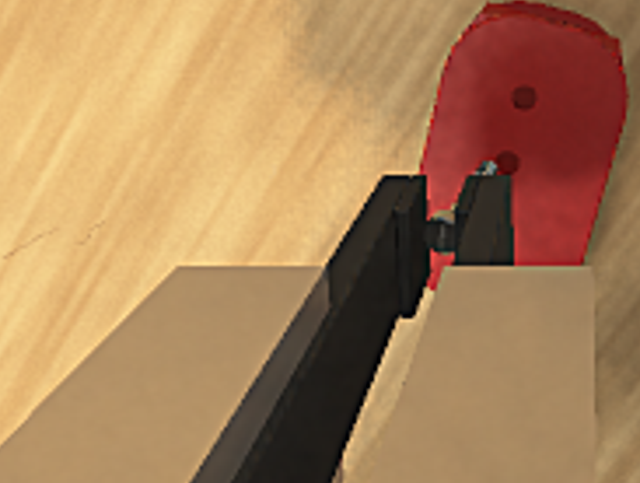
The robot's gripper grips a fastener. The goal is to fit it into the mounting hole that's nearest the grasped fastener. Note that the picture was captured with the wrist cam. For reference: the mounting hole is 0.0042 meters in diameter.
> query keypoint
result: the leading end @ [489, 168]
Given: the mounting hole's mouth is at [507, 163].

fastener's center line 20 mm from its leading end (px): [451, 224]
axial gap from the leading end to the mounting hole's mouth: 9 mm
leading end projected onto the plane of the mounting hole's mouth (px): [494, 152]
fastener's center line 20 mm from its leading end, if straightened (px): [475, 212]
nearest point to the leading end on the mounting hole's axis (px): [502, 180]
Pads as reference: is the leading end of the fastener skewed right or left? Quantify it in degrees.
right, 10 degrees
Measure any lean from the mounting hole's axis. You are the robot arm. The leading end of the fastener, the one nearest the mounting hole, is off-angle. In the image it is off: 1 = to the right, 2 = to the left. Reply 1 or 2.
1
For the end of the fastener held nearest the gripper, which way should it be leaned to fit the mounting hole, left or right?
right
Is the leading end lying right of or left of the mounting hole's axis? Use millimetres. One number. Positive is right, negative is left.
-3
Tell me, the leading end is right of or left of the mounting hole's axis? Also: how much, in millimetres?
left, 3 mm
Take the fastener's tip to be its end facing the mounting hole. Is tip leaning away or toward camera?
toward
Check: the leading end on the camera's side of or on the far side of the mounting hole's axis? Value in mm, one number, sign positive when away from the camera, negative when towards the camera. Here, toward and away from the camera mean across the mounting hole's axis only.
-1
